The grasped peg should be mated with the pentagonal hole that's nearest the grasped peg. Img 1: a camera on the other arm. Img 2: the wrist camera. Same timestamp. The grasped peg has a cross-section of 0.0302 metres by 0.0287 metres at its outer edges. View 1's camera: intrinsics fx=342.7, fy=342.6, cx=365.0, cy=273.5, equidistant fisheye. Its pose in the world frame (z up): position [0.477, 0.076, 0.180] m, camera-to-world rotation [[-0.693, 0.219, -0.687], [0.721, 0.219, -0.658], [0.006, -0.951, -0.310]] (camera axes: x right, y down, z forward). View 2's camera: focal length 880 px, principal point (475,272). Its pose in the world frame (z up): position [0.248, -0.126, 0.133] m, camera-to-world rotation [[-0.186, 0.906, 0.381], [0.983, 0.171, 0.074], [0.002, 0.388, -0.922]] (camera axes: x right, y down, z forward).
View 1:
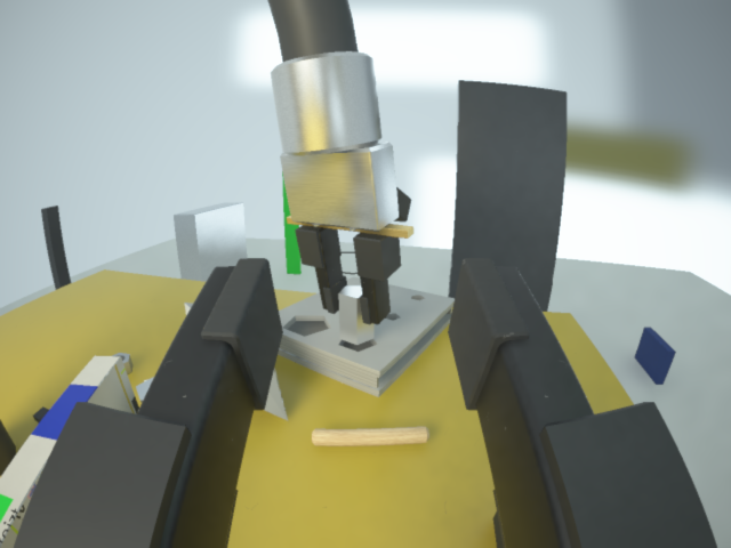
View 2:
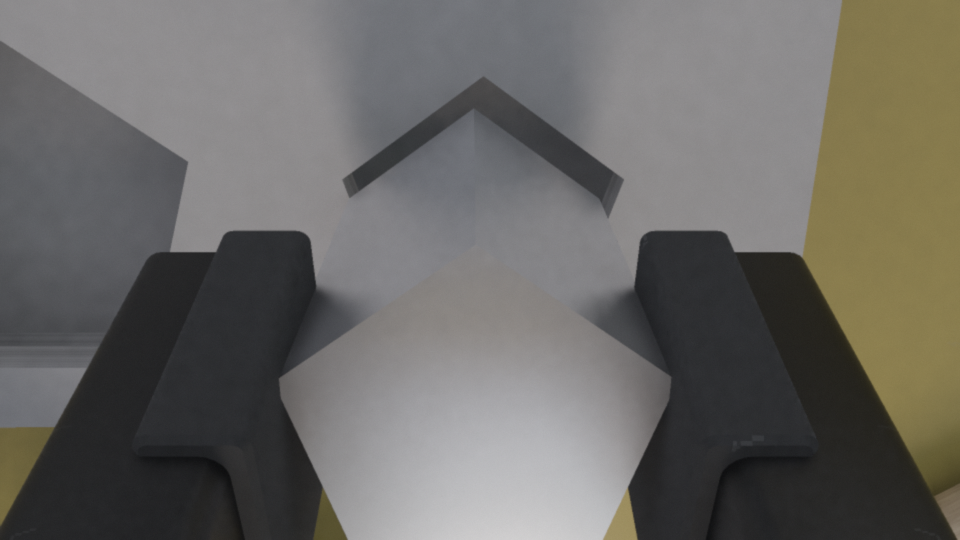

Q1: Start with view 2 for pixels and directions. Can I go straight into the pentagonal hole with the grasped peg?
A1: Yes. It's lined up and straight, so push it straight in.
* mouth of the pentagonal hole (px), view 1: (357,341)
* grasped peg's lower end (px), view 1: (356,336)
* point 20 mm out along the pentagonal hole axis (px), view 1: (357,321)
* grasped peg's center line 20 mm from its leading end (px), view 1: (356,316)
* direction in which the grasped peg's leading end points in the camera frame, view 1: [-0.01, 0.95, 0.31]
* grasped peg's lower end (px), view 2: (473,237)
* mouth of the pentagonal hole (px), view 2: (483,222)
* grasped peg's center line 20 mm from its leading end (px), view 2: (474,306)
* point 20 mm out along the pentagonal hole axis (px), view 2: (484,285)
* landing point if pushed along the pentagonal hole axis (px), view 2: (473,222)
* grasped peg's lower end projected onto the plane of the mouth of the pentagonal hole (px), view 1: (356,341)
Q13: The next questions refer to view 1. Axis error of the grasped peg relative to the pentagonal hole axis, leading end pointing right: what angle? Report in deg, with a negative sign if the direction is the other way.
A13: -0.1
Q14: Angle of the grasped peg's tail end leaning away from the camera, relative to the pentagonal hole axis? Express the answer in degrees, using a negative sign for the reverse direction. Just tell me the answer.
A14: -0.2
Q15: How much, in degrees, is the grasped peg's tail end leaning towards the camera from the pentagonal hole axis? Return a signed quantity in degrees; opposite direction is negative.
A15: 0.2
